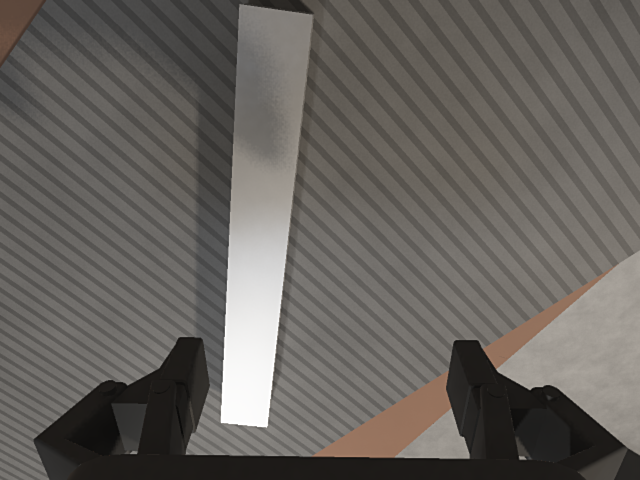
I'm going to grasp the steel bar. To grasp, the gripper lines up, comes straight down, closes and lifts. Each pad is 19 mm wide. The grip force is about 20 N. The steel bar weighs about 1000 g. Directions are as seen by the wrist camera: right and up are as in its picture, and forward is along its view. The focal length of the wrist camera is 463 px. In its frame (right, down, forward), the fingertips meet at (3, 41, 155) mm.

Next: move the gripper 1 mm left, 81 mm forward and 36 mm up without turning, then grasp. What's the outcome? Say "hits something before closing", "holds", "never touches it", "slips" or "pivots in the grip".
hits something before closing
